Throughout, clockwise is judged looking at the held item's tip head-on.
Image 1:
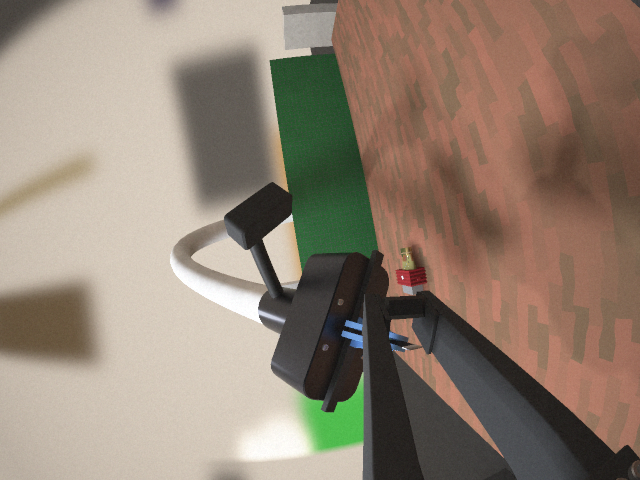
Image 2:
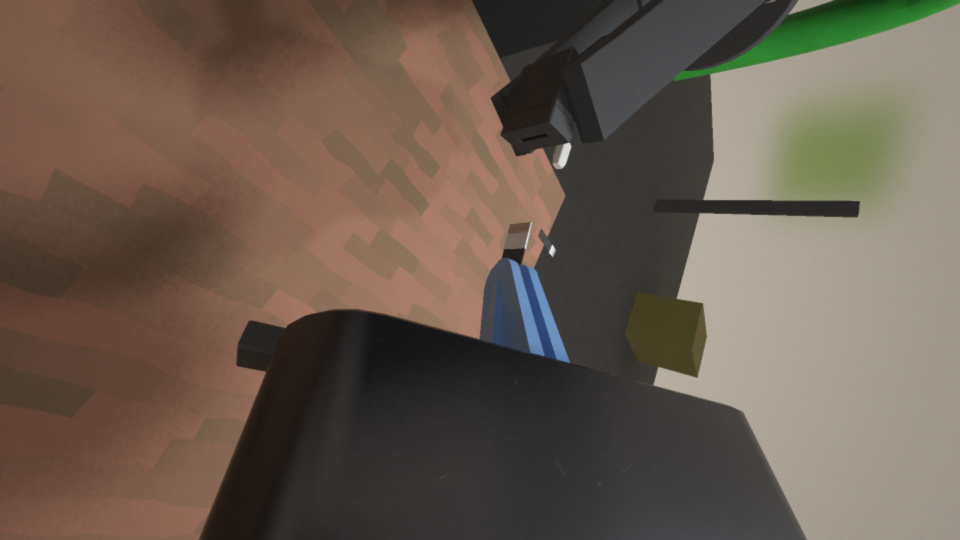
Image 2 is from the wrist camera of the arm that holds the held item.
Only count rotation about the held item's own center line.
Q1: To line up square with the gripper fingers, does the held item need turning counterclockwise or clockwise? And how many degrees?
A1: Clockwise, 24°
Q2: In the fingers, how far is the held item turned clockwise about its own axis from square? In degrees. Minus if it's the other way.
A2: -24
